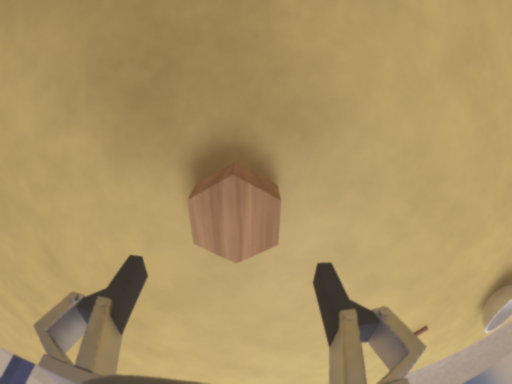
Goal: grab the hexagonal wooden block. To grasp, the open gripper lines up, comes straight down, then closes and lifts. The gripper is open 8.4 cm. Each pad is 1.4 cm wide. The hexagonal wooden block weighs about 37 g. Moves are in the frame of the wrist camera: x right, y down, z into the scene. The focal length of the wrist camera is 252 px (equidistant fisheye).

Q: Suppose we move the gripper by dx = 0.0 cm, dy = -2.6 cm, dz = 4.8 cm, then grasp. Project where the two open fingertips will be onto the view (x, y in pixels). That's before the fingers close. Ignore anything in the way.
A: [173, 208] and [299, 212]

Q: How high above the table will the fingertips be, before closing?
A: 1.2 cm

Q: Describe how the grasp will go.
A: It's held firmly, and lifts cleanly.
